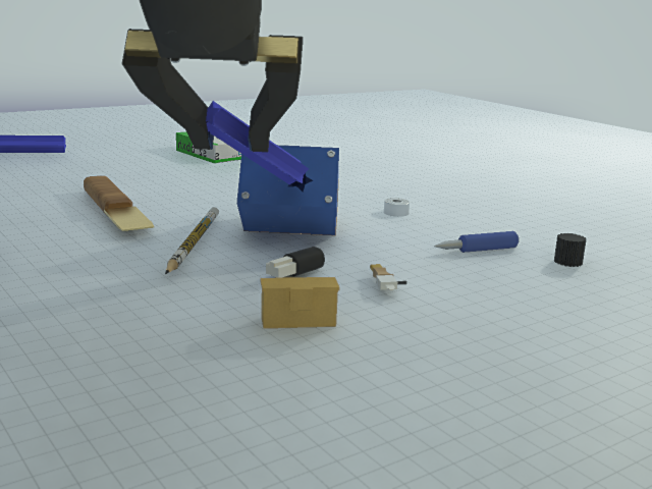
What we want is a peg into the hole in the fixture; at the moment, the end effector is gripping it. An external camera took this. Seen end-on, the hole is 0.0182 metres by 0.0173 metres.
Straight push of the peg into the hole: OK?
No. Tilt the peg's tail end 34 deg right and 6 deg toward the camera, pivoting on its tip. Twist it 10 deg clockwise, as seen from its tail end. Then guide it straight in.

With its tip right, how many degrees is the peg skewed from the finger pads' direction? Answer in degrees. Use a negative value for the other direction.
35
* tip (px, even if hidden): (298, 174)
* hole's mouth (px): (299, 180)
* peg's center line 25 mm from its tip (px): (275, 158)
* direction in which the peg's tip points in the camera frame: [0.57, 0.33, 0.75]
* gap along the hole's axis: 8.5 mm
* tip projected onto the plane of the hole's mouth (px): (298, 179)
